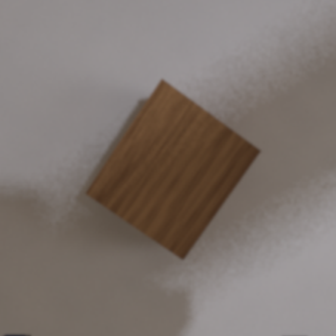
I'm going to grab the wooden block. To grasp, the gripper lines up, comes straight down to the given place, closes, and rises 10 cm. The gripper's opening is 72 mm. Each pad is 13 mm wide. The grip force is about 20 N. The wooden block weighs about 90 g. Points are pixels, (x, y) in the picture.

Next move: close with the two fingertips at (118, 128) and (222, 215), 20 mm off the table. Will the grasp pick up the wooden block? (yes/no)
yes
